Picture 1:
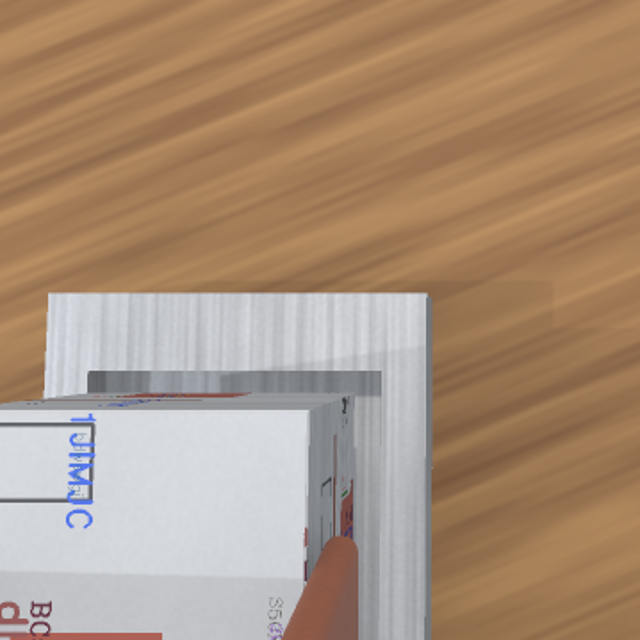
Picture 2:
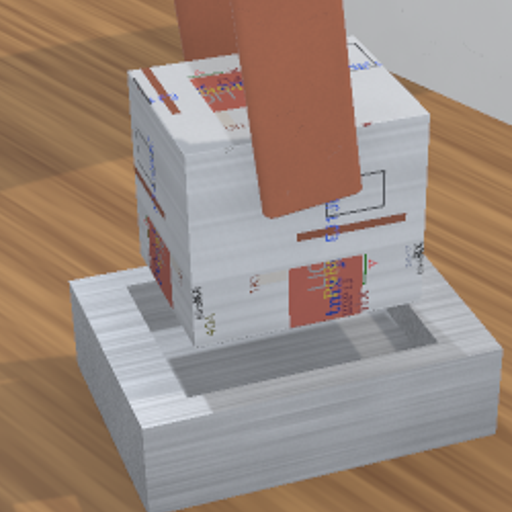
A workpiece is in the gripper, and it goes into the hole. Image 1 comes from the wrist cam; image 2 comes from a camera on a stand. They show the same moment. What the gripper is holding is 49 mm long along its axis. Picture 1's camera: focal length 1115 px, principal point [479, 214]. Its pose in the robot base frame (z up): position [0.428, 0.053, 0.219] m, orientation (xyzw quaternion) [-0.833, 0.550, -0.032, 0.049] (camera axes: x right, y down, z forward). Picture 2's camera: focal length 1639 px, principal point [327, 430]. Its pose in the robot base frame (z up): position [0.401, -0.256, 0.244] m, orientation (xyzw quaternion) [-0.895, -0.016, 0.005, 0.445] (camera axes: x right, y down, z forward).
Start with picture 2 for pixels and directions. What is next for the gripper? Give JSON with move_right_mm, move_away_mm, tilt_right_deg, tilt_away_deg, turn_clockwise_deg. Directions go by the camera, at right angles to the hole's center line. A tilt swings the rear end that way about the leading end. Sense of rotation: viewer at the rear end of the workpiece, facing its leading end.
{"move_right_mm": 0.0, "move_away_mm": 0.0, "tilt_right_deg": 0, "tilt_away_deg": 0, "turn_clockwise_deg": 0}
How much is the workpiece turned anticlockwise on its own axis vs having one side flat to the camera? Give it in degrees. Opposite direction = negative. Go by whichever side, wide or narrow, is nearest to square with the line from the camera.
19
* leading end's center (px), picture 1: [215, 569]
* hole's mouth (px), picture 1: [230, 557]
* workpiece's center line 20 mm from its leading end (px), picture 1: [182, 597]
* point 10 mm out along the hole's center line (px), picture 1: [216, 569]
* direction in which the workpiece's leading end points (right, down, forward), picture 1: [0.00, 0.12, 0.99]
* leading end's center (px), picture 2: [278, 277]
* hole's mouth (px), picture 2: [278, 313]
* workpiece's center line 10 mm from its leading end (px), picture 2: [277, 241]
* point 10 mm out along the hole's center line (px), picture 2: [278, 278]
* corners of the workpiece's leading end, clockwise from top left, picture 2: [140, 255], [351, 214], [421, 301], [194, 349]
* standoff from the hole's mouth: 10 mm
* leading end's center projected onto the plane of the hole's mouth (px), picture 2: [278, 313]
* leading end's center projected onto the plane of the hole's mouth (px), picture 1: [230, 557]
